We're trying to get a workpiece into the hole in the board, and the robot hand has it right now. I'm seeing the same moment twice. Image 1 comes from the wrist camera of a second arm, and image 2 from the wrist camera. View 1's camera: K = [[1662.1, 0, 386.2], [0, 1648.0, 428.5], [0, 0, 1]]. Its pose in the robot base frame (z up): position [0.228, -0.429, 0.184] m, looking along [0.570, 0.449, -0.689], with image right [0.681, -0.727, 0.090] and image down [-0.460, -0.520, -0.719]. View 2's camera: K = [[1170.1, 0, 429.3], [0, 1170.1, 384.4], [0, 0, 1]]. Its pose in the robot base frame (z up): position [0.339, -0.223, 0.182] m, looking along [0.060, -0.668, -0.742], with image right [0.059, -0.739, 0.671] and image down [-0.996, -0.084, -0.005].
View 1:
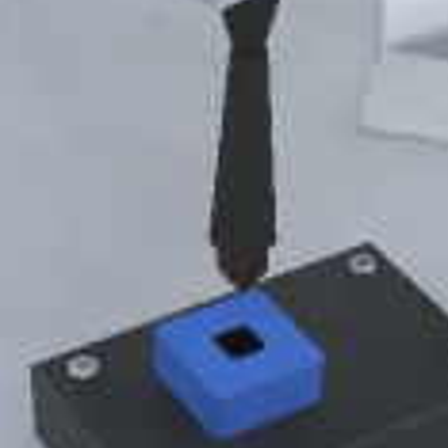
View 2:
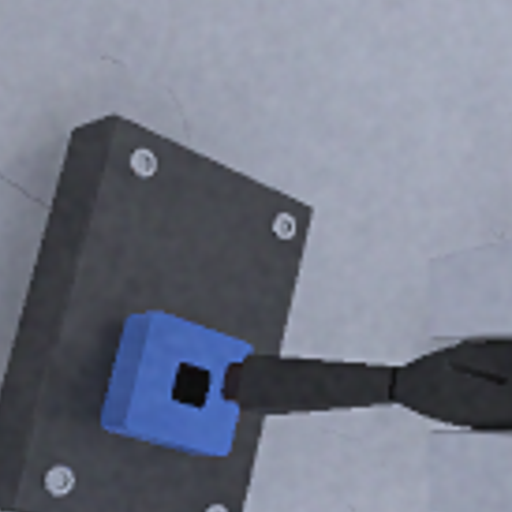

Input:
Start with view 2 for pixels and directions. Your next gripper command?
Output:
Roll the workpiece 4.1° clockwise, as seen from its back end. Then guide it straight in.

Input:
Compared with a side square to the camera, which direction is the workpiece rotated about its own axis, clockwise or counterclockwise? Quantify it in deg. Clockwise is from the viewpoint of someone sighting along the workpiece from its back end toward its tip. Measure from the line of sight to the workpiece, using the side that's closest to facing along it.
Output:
Hard to tell from this view: somewhere between 24.0° clockwise and 4.0° counterclockwise. I'd look again from closer, or from another side.
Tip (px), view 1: (241, 280)
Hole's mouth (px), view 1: (239, 342)
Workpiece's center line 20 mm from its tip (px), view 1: (245, 153)
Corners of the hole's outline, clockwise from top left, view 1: (210, 337), (246, 323), (268, 347), (232, 361)
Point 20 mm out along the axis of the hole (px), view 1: (244, 223)
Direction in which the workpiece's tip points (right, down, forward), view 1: [-0.09, 0.72, 0.69]
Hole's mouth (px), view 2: (191, 385)
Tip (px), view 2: (232, 384)
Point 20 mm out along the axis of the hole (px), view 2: (273, 384)
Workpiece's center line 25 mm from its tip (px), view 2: (347, 384)
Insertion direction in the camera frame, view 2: [-0.67, 0.00, 0.74]
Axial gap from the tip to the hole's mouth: 10.6 mm
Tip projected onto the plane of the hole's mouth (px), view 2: (191, 385)
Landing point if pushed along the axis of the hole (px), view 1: (239, 341)
